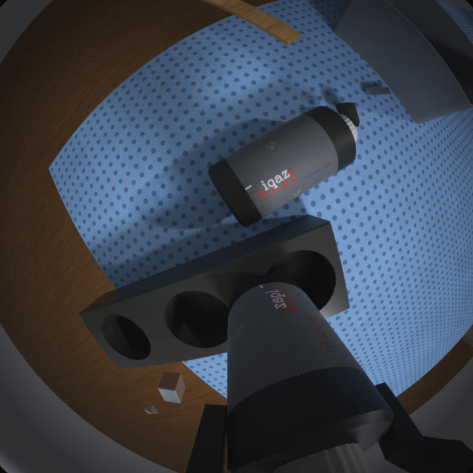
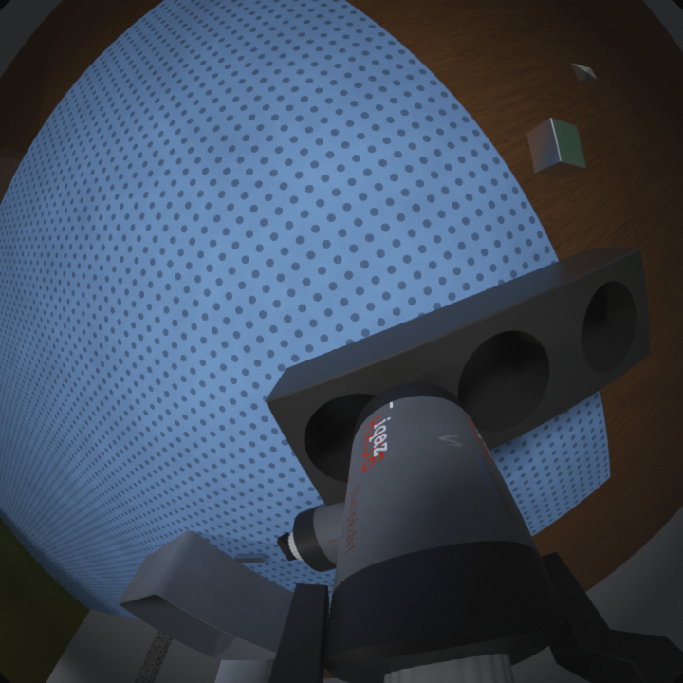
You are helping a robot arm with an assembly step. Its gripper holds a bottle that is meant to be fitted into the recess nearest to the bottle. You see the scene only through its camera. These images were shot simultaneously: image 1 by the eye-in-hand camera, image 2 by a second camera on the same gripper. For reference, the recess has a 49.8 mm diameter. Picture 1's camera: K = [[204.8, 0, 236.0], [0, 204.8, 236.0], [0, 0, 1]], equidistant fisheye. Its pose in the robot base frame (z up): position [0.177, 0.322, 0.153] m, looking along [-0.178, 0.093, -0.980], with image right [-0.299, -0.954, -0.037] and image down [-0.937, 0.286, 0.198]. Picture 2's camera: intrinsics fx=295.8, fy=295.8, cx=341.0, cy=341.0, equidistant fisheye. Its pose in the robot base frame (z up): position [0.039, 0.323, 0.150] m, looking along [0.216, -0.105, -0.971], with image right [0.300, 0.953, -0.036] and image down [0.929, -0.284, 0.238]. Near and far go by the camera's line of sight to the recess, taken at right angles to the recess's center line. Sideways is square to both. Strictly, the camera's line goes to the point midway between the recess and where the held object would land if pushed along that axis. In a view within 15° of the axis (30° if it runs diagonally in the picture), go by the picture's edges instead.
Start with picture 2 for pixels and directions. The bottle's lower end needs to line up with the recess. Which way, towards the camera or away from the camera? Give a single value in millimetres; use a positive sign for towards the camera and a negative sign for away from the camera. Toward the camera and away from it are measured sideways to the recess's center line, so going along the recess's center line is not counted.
-6

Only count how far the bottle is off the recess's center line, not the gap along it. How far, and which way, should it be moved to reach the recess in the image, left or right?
23 mm left

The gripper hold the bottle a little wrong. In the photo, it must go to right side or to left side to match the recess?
Left side

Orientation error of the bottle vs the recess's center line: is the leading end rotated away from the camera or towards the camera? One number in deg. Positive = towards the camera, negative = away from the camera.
0.7

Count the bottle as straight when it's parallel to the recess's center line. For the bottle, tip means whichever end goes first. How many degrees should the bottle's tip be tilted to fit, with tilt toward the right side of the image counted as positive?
-4.0°

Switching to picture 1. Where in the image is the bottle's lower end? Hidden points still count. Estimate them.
(267, 309)

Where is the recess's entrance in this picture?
(300, 287)

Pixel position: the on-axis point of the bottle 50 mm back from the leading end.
(287, 368)

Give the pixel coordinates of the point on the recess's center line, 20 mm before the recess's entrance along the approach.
(309, 302)

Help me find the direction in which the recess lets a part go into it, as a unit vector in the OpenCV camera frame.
[0.04, -0.20, 0.98]

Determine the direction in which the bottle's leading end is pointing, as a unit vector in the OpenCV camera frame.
[-0.03, -0.17, 0.98]

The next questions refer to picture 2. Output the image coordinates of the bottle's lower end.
(412, 432)

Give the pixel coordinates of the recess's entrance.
(358, 443)

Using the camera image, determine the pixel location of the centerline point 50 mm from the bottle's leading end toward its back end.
(429, 526)

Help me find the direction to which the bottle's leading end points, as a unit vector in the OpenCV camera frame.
[0.10, -0.26, 0.96]

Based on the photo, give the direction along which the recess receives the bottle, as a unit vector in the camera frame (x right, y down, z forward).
[0.04, -0.24, 0.97]

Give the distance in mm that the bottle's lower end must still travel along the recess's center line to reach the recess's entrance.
9 mm

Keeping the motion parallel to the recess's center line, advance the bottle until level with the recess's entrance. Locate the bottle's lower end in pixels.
(408, 422)

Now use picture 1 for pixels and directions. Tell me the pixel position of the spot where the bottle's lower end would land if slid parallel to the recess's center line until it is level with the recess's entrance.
(266, 302)
